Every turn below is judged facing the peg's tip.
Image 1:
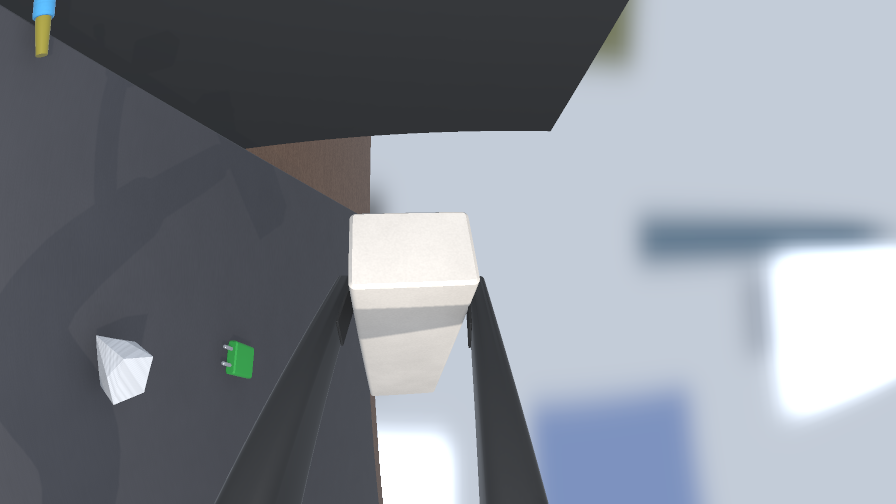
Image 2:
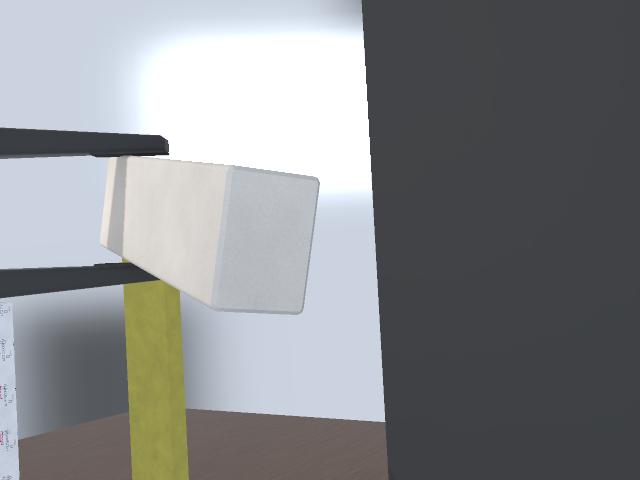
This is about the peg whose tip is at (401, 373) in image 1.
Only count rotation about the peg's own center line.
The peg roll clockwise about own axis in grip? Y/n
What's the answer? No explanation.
yes
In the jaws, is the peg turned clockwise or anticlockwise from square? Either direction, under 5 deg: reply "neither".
clockwise
